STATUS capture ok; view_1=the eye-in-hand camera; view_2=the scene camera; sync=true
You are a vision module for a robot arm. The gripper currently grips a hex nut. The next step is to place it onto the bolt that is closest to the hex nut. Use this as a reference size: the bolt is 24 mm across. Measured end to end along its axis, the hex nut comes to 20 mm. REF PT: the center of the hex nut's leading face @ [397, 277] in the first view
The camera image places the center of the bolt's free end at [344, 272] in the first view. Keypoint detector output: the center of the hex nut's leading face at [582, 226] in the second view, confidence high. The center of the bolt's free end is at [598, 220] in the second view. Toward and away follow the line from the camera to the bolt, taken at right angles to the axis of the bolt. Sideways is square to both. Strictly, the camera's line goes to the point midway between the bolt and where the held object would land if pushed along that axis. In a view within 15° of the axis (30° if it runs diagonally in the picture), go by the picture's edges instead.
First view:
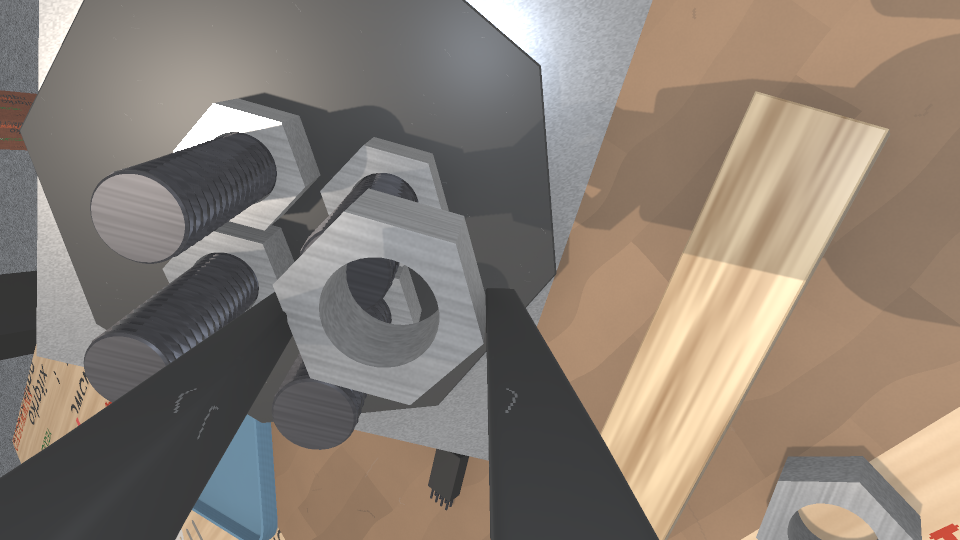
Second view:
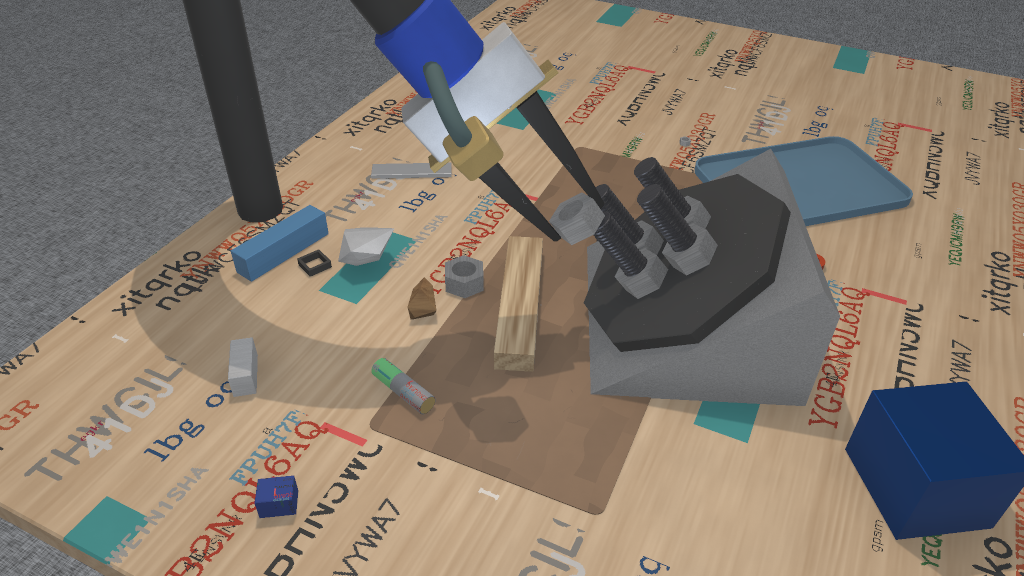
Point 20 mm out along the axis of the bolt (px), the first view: [323, 306]
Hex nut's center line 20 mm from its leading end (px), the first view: [379, 313]
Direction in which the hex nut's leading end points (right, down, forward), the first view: [0.05, -0.35, 0.93]
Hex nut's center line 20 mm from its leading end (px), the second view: [570, 210]
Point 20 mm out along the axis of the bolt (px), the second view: [585, 205]
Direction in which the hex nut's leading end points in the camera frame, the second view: [0.56, 0.66, 0.51]
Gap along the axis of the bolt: 0.0048 m
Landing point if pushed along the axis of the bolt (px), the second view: [585, 230]
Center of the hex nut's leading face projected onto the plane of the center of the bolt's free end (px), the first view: [400, 270]

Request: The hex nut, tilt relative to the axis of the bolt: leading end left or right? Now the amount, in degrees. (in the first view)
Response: Right, 3°

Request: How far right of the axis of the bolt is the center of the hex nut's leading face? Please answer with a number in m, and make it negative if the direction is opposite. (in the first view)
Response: 0.0120

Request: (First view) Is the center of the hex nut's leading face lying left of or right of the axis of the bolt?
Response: Right

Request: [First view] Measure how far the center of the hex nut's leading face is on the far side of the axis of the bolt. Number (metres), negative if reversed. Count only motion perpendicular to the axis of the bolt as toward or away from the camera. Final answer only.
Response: -0.0069

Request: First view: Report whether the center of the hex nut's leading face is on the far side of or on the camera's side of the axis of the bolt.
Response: Camera's side

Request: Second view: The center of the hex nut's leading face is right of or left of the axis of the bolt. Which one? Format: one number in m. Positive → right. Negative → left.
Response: -0.0138
